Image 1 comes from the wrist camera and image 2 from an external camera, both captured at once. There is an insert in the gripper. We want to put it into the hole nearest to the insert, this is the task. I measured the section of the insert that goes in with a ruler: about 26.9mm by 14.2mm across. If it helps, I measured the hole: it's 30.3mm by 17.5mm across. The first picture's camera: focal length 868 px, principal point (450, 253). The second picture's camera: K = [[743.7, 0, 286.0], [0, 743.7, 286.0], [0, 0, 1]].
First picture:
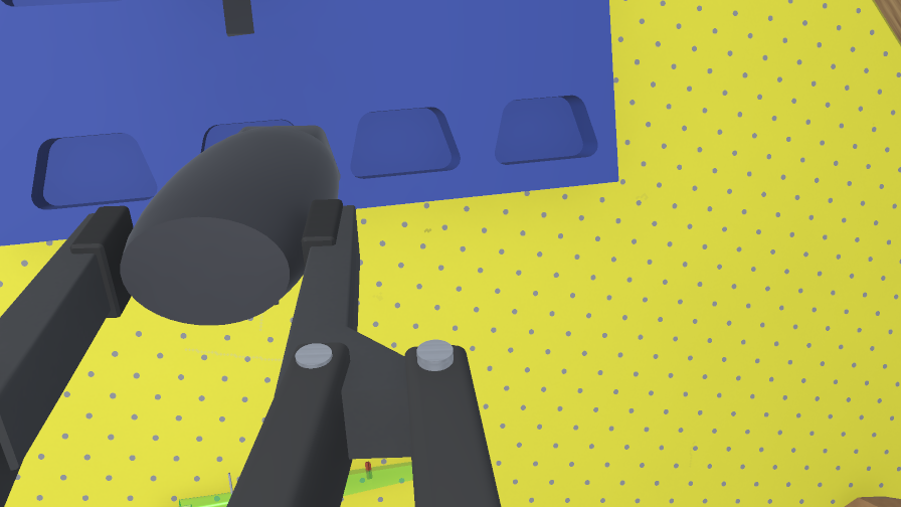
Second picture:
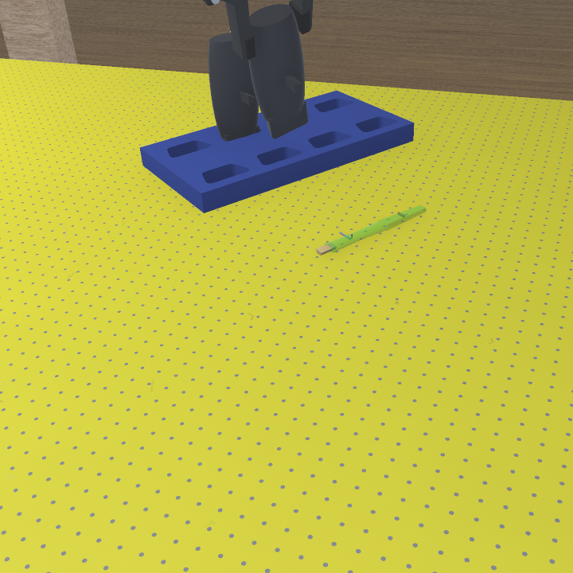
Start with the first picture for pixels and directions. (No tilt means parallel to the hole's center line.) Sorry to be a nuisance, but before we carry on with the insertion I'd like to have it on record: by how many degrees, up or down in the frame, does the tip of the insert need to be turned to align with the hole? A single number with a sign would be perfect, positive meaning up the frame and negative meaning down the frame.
-13°

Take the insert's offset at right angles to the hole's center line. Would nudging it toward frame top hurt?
Yes

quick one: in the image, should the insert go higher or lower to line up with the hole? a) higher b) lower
b

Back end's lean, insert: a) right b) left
b

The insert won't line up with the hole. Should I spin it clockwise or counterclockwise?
Spin it 3° counterclockwise.

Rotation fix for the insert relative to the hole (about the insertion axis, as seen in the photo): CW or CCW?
CCW

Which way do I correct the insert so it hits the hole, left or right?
left

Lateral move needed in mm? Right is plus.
-8 mm
